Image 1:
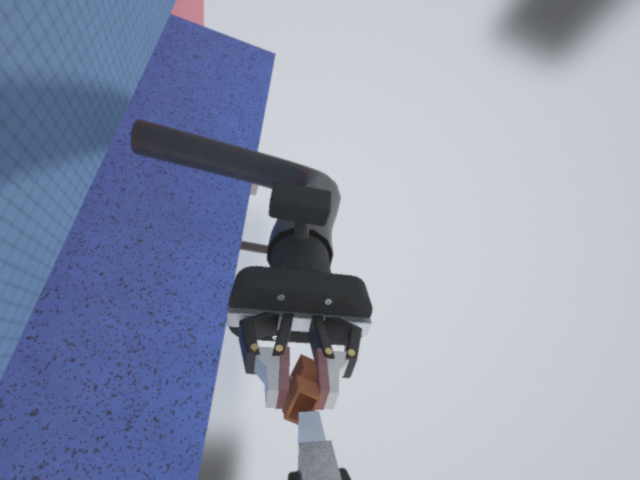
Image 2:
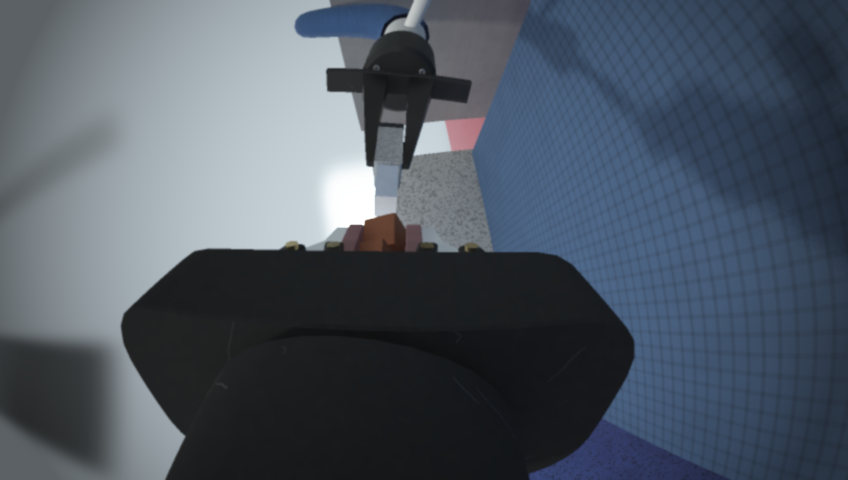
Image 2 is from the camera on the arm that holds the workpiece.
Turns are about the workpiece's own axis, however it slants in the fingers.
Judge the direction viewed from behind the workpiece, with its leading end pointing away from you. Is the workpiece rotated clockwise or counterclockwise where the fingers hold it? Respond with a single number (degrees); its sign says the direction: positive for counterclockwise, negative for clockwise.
20.5

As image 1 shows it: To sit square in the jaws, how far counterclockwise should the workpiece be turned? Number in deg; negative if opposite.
20.5

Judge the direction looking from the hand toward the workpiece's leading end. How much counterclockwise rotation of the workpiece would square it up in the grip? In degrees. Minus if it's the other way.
-20.5
